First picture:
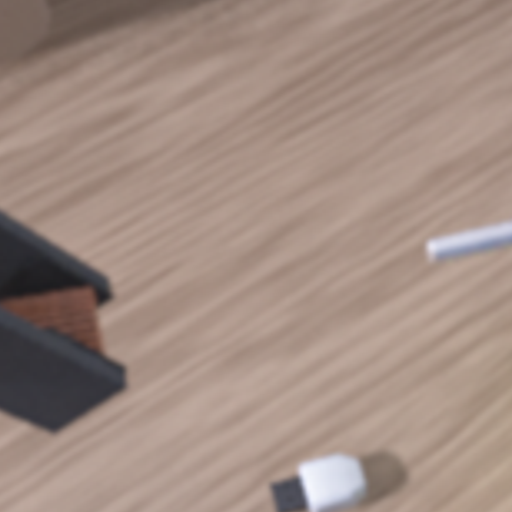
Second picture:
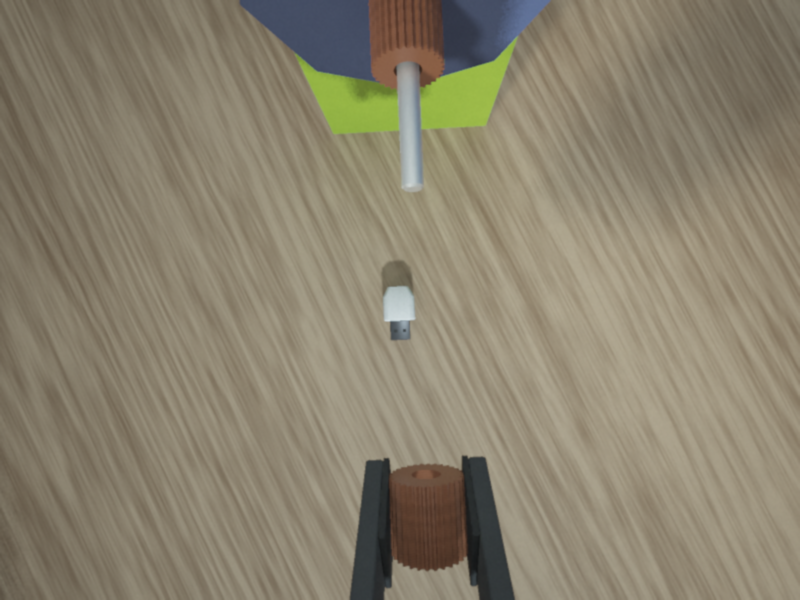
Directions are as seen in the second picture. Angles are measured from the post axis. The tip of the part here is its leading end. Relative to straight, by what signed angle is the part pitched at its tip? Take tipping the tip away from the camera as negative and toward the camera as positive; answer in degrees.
-5°
